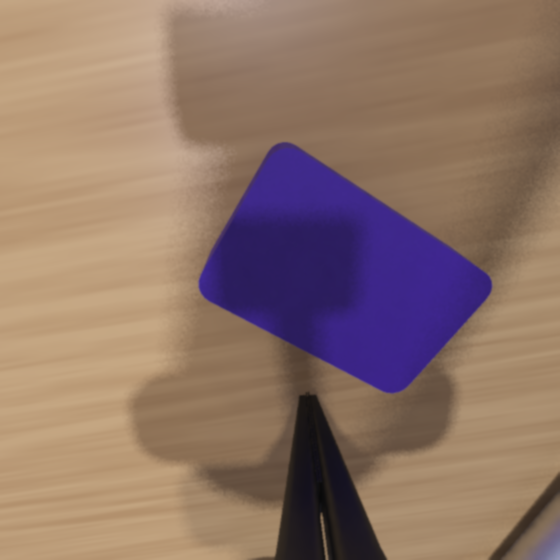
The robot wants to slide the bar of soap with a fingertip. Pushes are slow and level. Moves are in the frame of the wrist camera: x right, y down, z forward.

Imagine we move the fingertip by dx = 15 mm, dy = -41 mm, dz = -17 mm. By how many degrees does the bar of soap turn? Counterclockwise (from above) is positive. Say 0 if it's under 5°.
19

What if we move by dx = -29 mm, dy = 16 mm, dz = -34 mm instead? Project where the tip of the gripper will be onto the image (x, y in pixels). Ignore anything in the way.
(218, 496)

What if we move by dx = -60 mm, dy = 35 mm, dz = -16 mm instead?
(139, 522)
